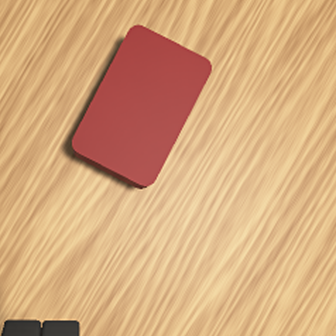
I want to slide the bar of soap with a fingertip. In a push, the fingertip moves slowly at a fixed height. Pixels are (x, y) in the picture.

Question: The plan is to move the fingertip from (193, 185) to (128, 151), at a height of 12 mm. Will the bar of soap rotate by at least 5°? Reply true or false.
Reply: true
